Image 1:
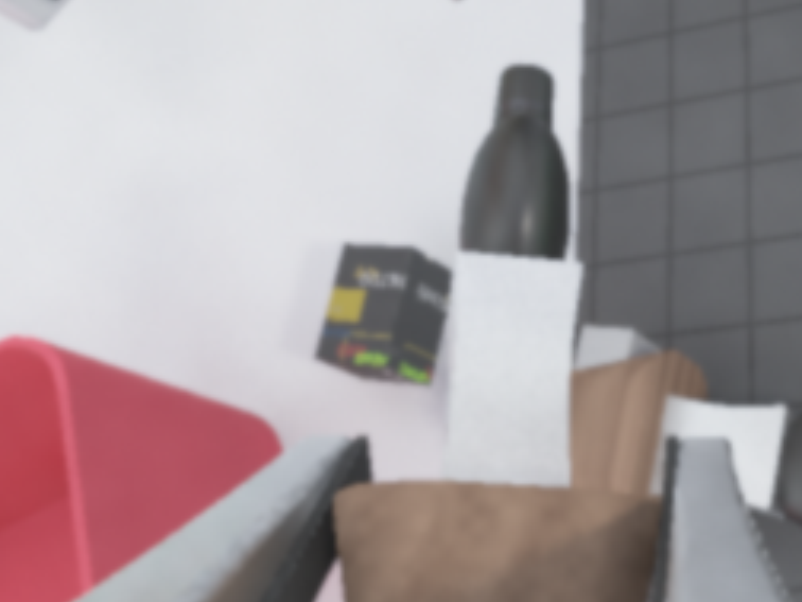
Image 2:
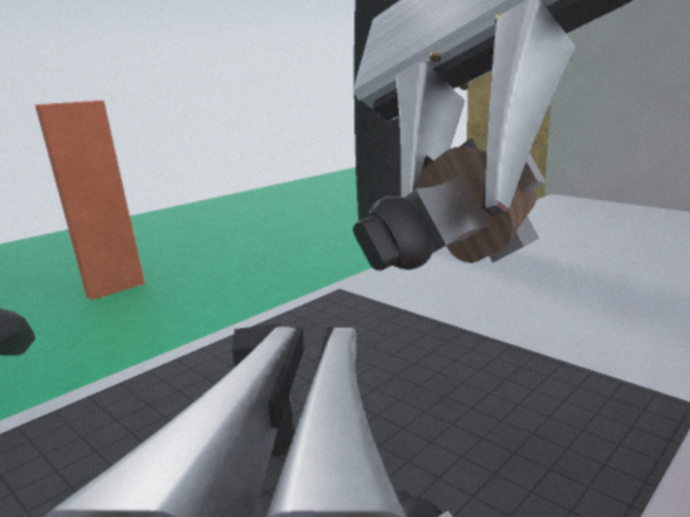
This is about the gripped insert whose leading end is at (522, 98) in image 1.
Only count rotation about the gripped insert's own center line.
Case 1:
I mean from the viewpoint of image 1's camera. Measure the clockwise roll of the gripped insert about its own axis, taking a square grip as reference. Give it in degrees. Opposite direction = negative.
14
